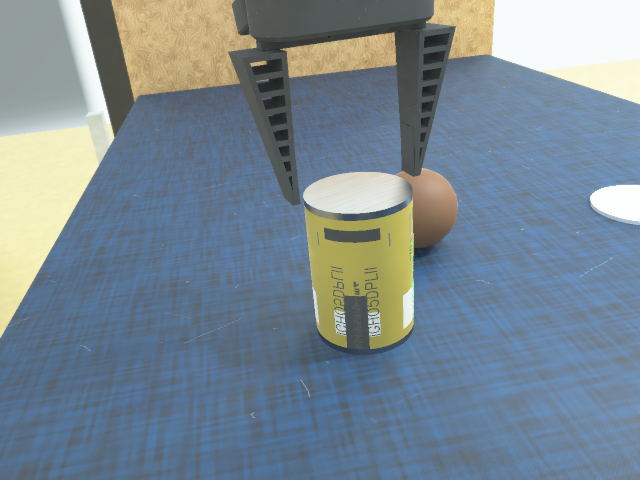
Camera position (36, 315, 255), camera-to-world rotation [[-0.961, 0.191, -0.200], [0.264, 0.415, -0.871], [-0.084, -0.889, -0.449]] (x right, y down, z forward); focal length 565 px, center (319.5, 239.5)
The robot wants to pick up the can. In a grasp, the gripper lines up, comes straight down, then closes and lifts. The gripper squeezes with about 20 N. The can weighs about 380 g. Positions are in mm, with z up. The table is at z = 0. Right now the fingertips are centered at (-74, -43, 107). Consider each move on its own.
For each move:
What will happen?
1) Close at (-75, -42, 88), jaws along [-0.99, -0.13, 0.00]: It's held firmly, and lifts cleanly.
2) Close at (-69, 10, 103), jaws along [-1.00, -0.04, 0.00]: It slips out as the fingers close.
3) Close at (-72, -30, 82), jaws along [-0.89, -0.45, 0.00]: It's held firmly, and lifts cleanly.
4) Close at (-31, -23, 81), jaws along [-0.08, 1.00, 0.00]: It slips out as the fingers close.
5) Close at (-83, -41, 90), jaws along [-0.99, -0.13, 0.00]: A finger hits the can on the way in.
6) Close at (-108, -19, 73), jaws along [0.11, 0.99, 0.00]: It slips out as the fingers close.
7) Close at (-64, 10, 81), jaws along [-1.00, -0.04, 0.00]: It slips out as the fingers close.
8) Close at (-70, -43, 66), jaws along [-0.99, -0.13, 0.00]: It's held firmly, and lifts cleanly.
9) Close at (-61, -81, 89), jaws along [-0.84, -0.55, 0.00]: The fingers miss it, and close on air.
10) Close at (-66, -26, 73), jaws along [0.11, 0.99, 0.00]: It's held firmly, and lifts cleanly.
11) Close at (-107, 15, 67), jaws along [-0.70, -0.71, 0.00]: The fingers miss it, and close on air.
